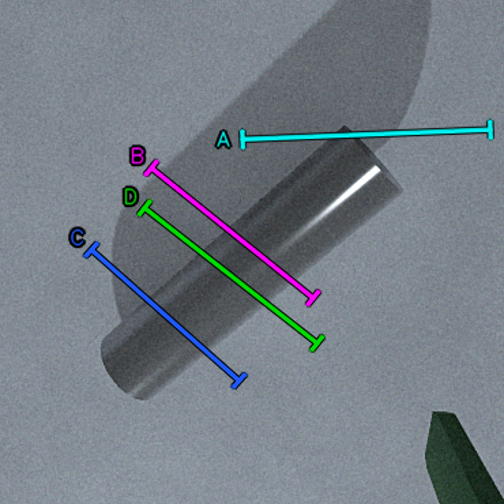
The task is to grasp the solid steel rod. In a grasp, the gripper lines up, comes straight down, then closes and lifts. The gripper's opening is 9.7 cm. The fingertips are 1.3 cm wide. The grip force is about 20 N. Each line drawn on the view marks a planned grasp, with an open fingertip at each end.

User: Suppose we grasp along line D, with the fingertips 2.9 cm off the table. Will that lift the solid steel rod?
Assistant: No.
